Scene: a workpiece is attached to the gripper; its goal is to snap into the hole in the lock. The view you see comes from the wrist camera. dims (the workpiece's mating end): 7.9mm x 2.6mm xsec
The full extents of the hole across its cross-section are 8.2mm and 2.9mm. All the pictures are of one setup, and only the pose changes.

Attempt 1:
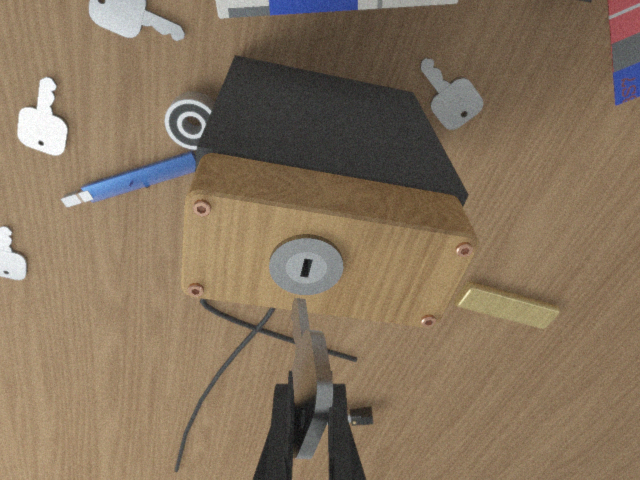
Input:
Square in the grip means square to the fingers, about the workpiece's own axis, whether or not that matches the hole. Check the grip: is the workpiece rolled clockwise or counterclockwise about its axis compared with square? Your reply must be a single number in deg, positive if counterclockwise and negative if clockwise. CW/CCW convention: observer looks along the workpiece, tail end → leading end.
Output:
-15.3

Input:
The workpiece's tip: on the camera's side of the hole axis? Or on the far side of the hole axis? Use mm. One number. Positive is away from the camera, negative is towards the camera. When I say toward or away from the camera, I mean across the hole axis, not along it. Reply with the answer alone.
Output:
-2.5

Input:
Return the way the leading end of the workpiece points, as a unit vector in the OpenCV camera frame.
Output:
[-0.11, -0.55, 0.83]

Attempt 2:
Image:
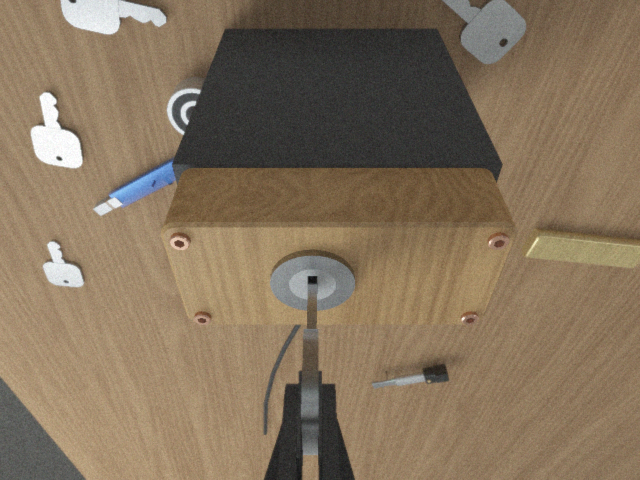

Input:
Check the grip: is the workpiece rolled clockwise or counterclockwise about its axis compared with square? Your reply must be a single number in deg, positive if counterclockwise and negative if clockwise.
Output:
0.0

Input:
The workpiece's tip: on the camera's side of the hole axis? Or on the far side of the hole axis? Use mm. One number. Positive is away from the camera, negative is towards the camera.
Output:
0.0

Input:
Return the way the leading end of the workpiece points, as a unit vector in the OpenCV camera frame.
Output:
[0.00, -0.70, 0.72]

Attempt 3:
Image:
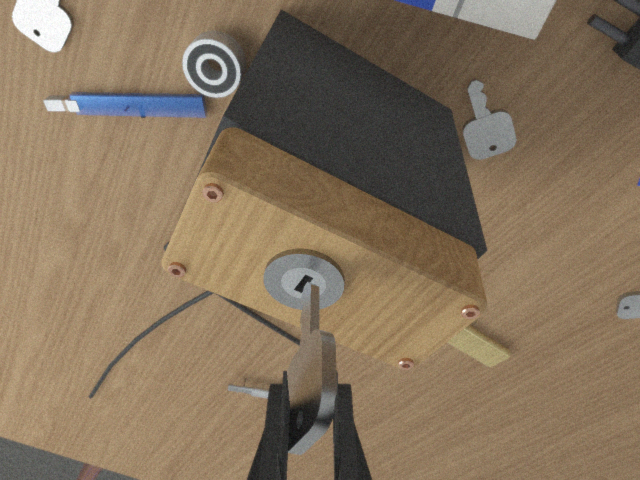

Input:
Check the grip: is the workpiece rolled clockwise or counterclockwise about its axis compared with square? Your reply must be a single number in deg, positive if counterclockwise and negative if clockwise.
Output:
-23.9

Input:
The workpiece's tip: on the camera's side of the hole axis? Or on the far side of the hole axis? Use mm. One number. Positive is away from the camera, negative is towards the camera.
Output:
-4.4

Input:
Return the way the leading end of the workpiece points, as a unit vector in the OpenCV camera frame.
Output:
[0.00, -0.70, 0.72]

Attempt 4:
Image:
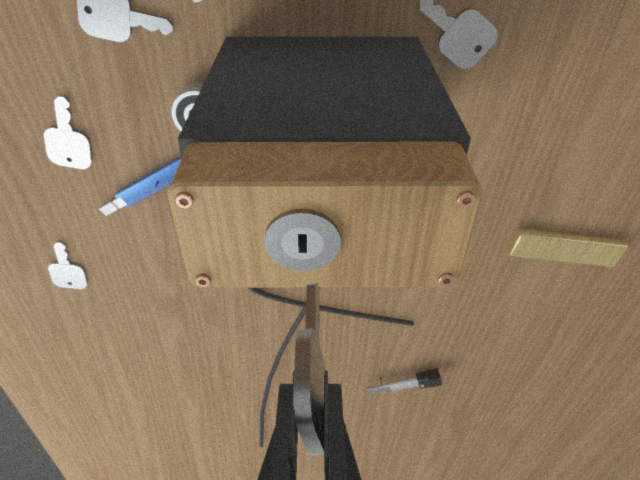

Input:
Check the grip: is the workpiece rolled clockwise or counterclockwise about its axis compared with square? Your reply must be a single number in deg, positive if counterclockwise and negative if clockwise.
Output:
9.8

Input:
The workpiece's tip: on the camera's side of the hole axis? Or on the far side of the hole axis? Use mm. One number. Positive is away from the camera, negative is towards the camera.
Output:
-1.0

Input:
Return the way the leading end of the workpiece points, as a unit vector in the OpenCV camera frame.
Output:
[0.00, -0.70, 0.72]

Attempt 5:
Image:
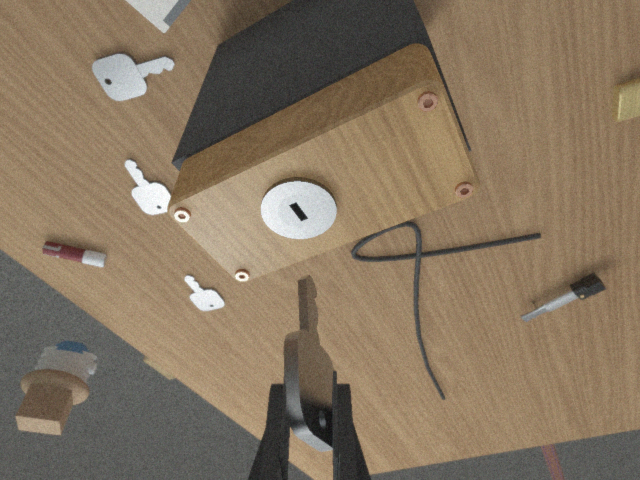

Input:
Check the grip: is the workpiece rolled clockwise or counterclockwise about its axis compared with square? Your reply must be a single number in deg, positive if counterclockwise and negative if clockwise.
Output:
22.8

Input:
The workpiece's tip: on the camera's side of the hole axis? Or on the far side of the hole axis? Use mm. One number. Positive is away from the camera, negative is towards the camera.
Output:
0.6

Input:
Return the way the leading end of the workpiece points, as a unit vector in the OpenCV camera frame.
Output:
[-0.06, -0.76, 0.64]

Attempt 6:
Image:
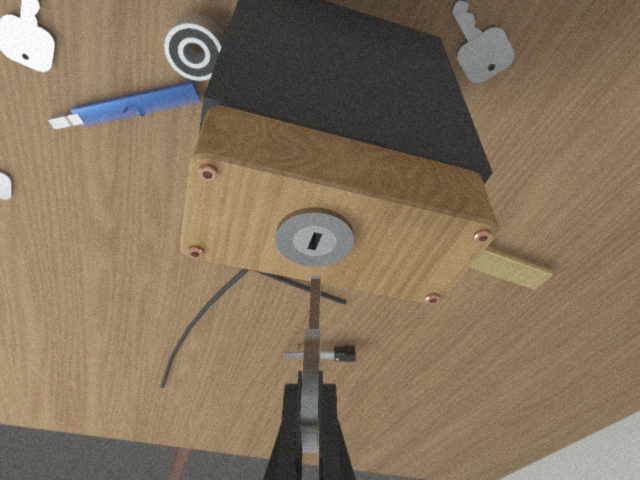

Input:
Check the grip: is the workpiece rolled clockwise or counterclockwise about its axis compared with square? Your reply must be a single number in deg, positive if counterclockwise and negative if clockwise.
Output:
0.1

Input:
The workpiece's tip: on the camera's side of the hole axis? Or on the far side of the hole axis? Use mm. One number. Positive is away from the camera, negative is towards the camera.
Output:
-2.6

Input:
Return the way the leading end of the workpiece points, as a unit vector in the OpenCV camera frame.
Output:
[0.03, -0.76, 0.64]

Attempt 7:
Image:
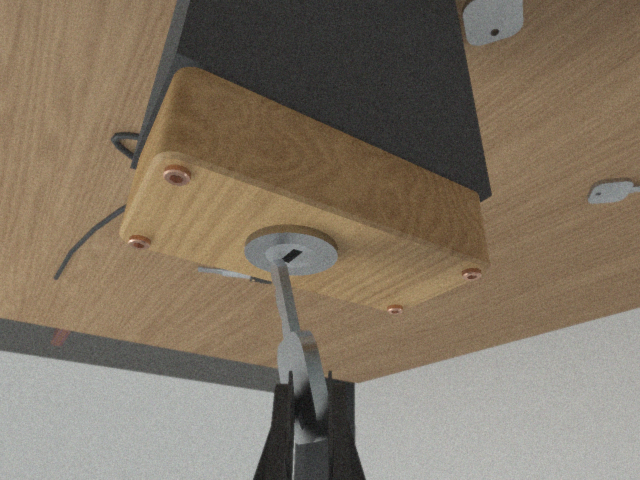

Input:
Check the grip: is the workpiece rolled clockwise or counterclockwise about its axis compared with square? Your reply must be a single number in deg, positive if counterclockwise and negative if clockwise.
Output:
-17.9

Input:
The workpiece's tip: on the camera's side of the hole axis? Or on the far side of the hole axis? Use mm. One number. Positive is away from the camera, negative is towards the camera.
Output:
1.3

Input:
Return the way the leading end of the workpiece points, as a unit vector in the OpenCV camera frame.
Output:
[-0.22, -0.91, 0.36]
